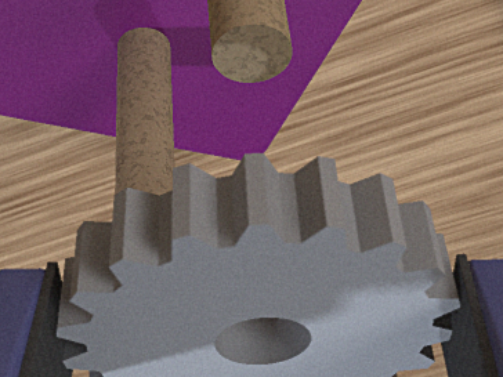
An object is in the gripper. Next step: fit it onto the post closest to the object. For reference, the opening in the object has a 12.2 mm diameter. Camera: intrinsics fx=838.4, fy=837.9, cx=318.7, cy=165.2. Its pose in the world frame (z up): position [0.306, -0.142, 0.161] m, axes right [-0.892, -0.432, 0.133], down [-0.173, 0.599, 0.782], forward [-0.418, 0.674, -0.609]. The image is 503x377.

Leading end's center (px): x=259, y=276
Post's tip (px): x=252, y=54
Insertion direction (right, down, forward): [-0.13, -0.78, 0.61]
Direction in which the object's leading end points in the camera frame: [-0.10, -0.76, 0.64]

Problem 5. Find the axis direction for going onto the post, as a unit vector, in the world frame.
[0.00, 0.00, -1.00]

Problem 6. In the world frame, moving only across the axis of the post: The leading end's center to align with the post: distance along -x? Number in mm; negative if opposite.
-3

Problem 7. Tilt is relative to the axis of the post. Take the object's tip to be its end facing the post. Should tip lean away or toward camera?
toward

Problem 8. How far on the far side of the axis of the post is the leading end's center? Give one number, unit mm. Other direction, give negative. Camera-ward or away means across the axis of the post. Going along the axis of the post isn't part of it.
11

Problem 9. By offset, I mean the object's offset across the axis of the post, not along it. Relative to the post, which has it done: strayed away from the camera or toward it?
away

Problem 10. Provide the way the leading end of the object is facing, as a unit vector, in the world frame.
[-0.05, 0.02, -1.00]
